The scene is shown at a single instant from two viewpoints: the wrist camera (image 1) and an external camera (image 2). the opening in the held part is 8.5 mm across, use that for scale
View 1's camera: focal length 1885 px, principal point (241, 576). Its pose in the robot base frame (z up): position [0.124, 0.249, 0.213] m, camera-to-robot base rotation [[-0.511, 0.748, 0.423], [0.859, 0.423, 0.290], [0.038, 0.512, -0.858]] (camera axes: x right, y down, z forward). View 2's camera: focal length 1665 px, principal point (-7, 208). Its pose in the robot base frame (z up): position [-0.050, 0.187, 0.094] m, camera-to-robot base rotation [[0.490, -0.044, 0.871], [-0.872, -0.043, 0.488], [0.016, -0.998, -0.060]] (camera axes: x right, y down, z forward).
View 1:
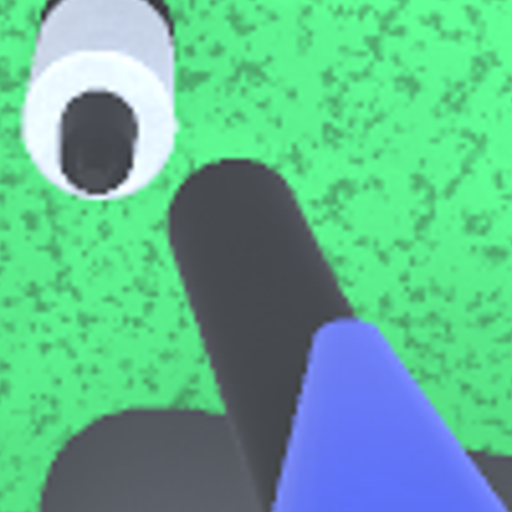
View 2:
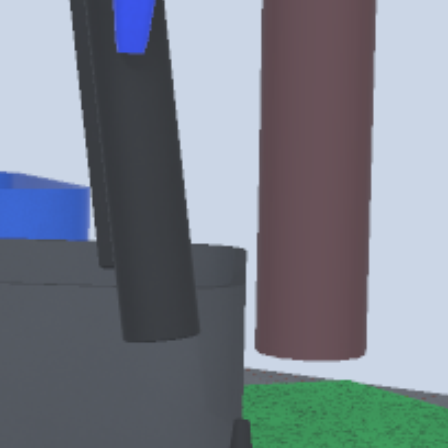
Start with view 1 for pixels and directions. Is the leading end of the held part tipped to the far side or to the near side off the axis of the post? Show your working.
Leading end at (231, 220)
30 mm back along its center line: (299, 382)
If it were straight, that would be at (246, 369)
The difference has a component of 14.5 px to the far side
At about 12.94 px/mm, that's 14.5 / 12.94 = 1.1 mm
Its rear end leans asin(1.1 / 30) = 2° that way, so its leading end points to the near side
Answer: Near side

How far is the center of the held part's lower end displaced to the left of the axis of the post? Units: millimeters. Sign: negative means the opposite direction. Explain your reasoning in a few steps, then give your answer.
Leading end at (231, 220), post at (94, 181)
Gap along the axis ≈ 12.0 mm
Pushed straight on, it lands at (227, 174)
Its miss has a component of 133.1 px right
Scale that way ≈ 11.19 px/mm
Offset = 133.1 / 11.19 = 11.9 mm
Answer: -11.9
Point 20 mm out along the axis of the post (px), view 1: (87, 263)
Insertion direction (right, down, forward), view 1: [-0.04, -0.51, 0.86]
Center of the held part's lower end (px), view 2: (161, 337)
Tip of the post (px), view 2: (241, 420)
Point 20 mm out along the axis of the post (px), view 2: (245, 282)
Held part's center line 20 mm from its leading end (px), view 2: (146, 198)
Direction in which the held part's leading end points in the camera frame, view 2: [0.11, 0.99, 0.02]
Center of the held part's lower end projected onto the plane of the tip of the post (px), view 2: (159, 419)

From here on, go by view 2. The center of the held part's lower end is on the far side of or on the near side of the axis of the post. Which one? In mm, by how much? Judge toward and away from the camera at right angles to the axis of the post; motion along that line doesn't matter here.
2.3 mm to the near side

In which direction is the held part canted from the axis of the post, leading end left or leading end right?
Right
